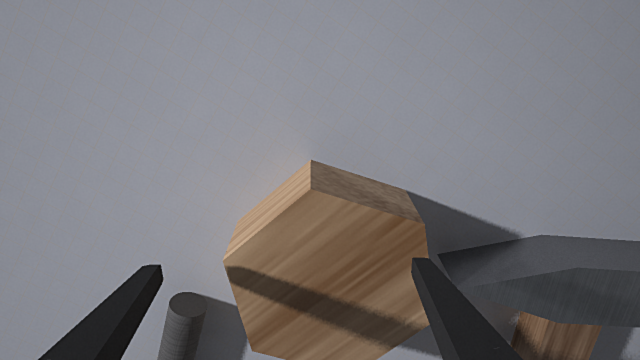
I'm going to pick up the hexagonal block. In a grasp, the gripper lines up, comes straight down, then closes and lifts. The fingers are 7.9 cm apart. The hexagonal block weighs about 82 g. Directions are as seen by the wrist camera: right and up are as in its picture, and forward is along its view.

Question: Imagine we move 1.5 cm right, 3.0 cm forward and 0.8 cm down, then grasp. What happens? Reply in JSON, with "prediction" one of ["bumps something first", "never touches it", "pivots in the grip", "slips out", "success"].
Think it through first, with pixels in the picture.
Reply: Open fingertips: (229, 274) and (431, 268)
Their height above the table: 1.9 cm
Way in: clear.
The fingers overlap it by 1.3 cm from their tips.
Width at the pads: 7.3 cm
Once gripped, the pads press on it about 10° from head-on.
Weight: about 82 g
Center of mass: (331, 267), 0.0 cm horizontally from the middle of where it's gripped
The pads can hold that.
Answer: {"prediction": "success"}

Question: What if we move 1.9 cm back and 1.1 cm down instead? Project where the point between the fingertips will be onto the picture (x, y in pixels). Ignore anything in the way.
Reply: (281, 323)

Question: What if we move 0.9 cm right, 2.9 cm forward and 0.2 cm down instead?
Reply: (315, 257)

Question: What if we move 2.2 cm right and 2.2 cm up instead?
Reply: (355, 199)

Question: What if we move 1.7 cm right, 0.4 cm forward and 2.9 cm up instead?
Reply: (339, 178)

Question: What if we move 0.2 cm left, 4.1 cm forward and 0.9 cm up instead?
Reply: (290, 225)
